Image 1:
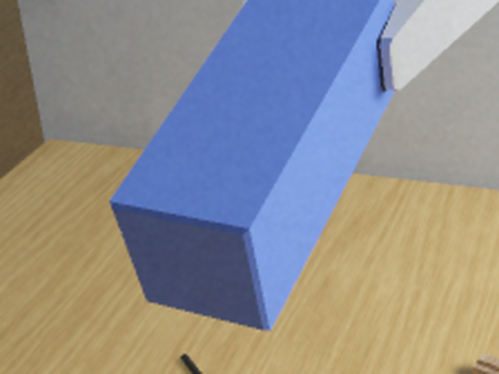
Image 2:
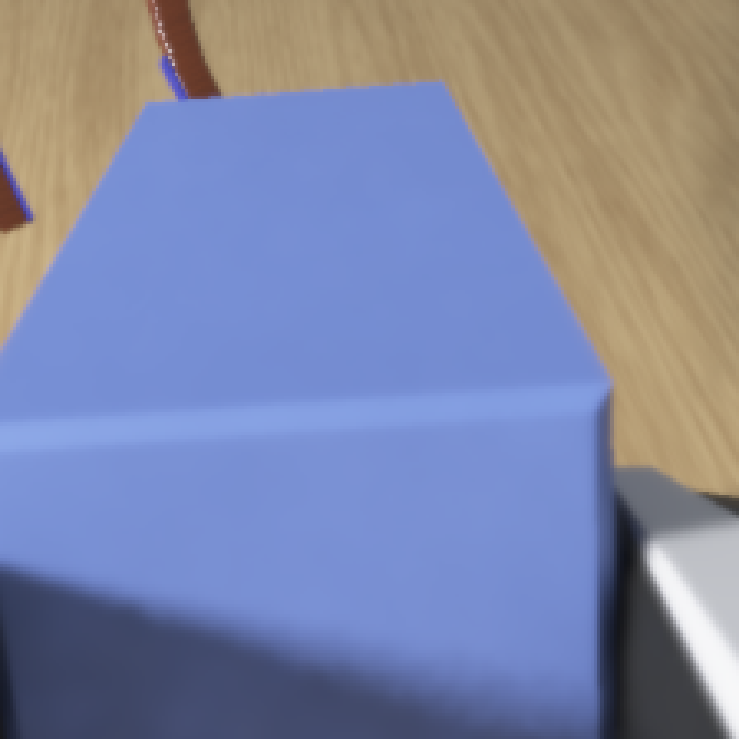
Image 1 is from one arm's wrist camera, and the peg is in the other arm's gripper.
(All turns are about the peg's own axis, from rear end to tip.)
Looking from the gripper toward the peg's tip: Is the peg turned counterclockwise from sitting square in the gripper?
yes

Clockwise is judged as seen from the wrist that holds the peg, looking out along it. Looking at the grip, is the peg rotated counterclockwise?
yes

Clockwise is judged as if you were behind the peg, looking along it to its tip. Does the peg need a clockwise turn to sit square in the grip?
yes

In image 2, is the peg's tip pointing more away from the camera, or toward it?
away

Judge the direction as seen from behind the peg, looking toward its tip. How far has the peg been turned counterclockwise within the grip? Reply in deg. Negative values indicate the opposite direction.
4
